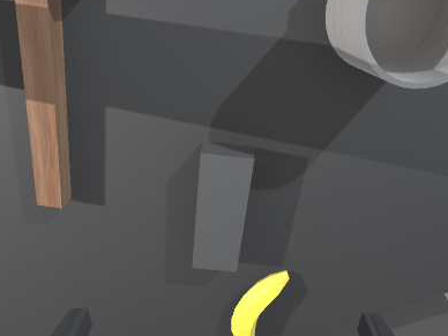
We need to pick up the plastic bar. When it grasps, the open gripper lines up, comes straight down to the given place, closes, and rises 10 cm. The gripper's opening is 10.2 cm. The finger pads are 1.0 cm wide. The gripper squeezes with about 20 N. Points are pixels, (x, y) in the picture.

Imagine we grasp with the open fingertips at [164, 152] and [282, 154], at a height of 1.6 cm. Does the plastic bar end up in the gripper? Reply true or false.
true
